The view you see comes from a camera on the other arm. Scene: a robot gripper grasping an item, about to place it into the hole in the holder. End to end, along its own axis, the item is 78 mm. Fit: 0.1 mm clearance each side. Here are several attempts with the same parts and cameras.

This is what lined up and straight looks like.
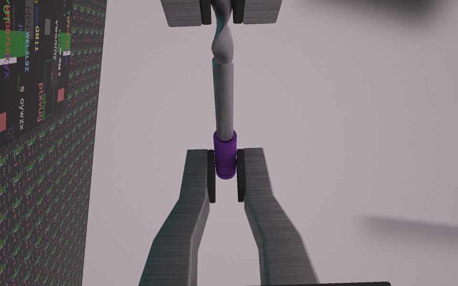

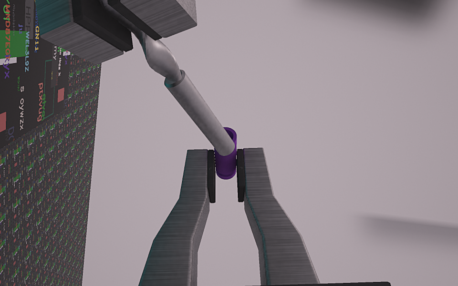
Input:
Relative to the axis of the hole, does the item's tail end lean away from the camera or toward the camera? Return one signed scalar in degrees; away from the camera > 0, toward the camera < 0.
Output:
-1

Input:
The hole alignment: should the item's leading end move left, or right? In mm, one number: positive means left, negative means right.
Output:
0.6

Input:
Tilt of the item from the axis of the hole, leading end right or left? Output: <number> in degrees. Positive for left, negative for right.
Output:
-22

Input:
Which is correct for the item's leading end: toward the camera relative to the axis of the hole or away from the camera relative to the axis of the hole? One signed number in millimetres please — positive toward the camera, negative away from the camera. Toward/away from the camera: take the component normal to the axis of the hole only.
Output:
10.2
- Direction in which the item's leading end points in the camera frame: [0.38, 0.53, 0.76]

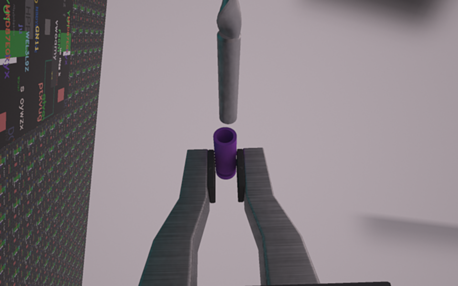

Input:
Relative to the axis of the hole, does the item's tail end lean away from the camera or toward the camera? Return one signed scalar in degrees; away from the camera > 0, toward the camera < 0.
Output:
-3

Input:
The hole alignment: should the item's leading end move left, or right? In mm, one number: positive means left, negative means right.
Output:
1.2

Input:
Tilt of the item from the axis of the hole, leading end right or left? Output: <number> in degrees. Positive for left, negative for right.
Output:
1

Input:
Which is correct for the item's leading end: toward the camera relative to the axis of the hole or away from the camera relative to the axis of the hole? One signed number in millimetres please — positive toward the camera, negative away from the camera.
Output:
0.1
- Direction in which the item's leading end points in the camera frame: [-0.01, 0.55, 0.84]

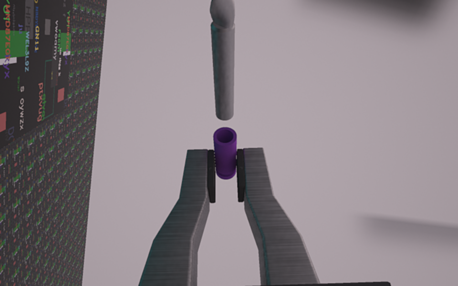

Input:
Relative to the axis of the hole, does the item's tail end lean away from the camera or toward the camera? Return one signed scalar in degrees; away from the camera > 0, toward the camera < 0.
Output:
-1

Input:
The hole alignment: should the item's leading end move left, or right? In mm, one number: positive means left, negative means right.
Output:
0.1

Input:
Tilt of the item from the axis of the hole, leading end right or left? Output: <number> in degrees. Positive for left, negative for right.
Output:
0

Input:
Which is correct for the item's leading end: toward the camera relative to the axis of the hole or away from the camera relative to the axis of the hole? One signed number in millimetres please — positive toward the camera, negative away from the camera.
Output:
0.0
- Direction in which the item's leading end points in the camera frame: [0.00, 0.58, 0.81]

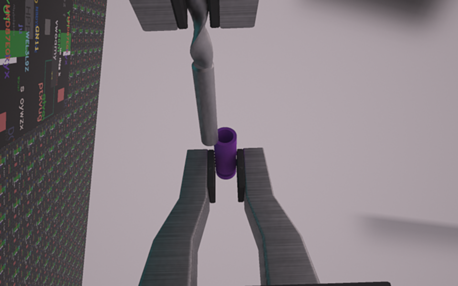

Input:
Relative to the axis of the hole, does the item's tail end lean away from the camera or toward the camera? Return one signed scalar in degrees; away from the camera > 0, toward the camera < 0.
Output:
0

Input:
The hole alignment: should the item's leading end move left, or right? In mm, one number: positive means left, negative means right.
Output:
-5.6

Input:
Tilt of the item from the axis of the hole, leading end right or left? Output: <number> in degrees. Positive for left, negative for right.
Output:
0

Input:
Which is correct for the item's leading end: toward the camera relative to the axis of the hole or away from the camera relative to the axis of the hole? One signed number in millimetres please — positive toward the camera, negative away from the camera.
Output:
2.6
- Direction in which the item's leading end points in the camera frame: [0.01, 0.60, 0.80]

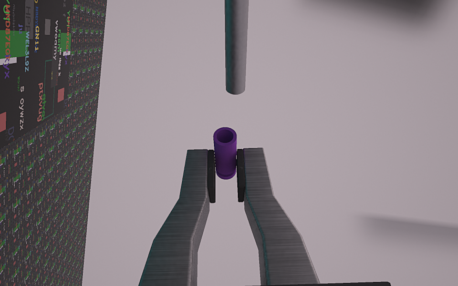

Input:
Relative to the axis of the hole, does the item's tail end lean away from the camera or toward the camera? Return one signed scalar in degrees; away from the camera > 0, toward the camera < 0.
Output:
8

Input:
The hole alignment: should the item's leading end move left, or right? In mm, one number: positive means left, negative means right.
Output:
3.6

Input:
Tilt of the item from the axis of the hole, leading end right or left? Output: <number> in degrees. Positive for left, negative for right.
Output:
0

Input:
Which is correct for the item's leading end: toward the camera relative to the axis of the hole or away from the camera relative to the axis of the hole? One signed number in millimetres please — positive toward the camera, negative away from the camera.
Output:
-0.4
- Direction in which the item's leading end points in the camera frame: [0.00, 0.70, 0.71]

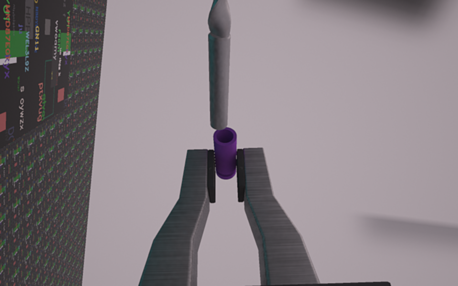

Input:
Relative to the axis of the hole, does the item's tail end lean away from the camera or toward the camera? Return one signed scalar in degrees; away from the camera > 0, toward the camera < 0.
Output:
5

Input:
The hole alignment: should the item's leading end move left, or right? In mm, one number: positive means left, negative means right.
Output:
-2.1

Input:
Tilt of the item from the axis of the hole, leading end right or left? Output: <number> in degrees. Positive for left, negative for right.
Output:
2

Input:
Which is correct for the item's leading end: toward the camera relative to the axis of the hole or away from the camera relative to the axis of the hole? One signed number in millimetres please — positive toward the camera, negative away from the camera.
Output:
0.1
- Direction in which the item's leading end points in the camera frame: [-0.03, 0.66, 0.75]

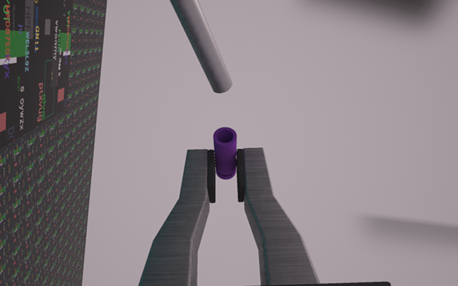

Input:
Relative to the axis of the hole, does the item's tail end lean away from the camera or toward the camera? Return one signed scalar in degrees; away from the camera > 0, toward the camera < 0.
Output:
8

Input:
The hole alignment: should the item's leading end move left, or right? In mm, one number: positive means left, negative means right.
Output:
-0.1

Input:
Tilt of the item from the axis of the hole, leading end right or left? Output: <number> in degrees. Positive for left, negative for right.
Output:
-19

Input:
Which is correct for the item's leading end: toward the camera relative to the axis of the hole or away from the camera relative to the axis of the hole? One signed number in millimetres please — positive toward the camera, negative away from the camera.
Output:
3.5
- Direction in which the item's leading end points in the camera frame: [0.34, 0.66, 0.67]
